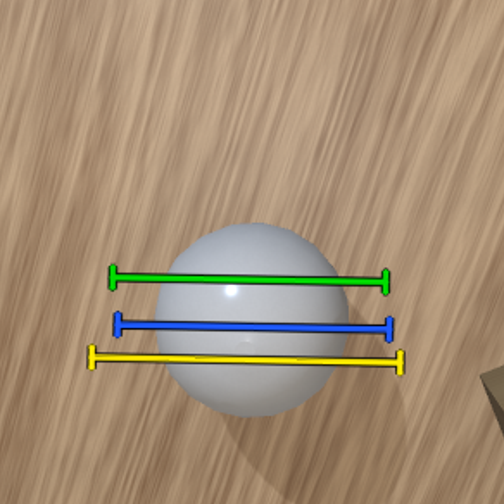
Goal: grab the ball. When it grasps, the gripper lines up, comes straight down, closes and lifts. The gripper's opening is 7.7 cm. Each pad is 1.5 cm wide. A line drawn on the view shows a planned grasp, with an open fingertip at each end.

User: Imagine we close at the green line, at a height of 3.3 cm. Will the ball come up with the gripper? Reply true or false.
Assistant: true
